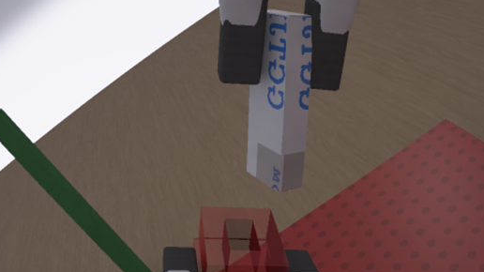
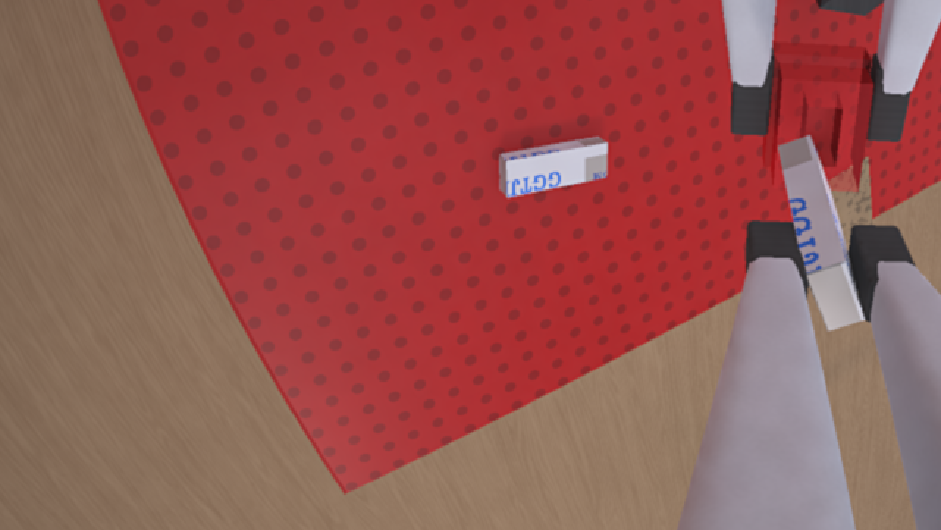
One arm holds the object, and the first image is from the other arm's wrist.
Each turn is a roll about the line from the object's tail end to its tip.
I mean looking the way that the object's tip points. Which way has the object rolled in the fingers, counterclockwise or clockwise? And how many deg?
24° counterclockwise
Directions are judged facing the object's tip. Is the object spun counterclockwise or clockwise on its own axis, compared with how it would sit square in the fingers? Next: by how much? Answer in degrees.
24° clockwise
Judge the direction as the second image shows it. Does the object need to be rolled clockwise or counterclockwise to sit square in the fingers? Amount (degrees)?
24° clockwise
